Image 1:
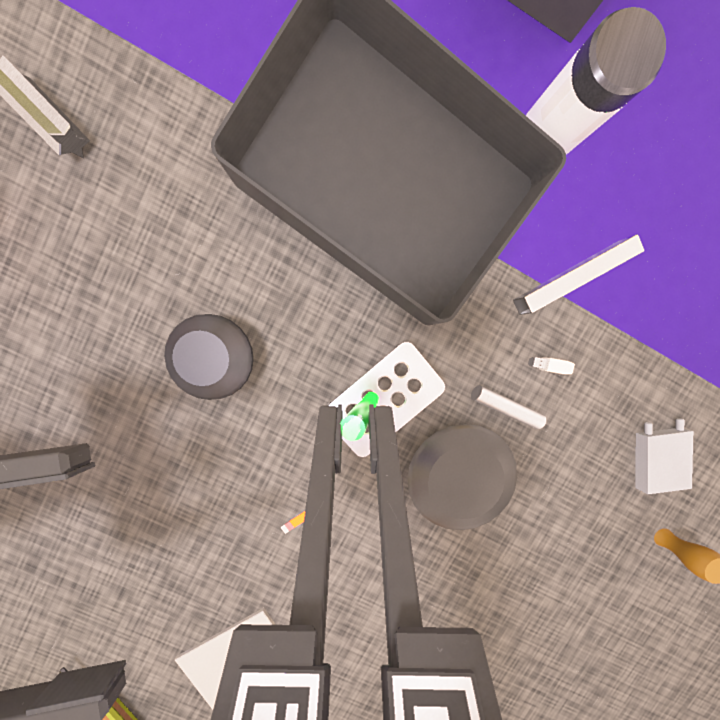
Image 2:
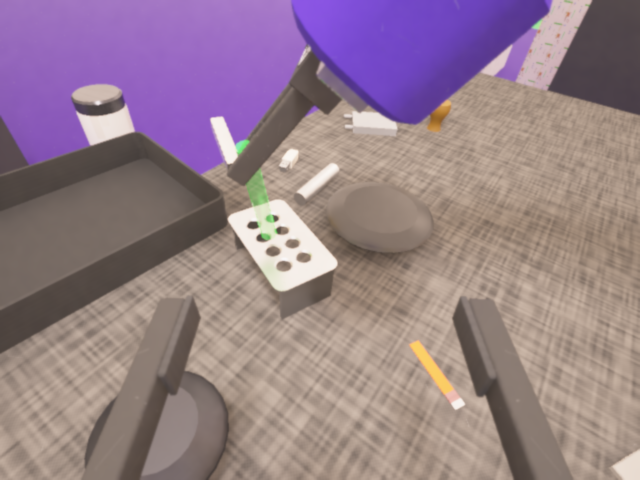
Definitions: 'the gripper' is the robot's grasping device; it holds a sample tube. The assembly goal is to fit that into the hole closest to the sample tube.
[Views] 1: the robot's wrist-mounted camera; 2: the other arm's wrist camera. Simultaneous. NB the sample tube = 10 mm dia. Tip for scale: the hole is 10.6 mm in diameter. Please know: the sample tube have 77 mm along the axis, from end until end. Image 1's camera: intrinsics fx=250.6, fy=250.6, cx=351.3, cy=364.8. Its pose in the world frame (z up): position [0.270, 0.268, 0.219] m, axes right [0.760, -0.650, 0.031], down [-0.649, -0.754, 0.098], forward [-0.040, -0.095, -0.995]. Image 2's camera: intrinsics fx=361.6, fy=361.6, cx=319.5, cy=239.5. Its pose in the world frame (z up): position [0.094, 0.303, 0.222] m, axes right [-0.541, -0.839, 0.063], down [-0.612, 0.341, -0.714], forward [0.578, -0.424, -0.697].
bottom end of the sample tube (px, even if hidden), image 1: [371, 398]
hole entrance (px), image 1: [368, 397]
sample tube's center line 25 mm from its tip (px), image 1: [367, 405]
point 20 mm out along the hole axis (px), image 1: [371, 404]
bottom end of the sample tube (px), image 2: [269, 234]
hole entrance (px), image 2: [273, 250]
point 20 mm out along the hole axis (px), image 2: [272, 229]
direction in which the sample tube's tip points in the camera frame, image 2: [0.05, 0.56, 0.82]
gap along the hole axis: 14.3 mm
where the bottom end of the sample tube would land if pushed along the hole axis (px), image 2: [270, 249]
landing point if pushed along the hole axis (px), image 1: [369, 394]
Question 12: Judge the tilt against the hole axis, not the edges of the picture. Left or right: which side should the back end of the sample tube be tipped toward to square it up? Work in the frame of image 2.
Right
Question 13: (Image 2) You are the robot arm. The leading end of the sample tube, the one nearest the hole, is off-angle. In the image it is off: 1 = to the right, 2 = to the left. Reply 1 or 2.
1
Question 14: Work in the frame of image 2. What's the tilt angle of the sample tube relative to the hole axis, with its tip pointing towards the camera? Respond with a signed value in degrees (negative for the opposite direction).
-10
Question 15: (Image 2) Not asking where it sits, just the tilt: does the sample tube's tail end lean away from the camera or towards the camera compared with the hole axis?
towards
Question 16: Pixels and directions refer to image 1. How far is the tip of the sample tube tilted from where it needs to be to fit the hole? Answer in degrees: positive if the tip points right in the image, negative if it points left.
+12°
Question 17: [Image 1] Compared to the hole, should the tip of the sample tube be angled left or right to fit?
Left.
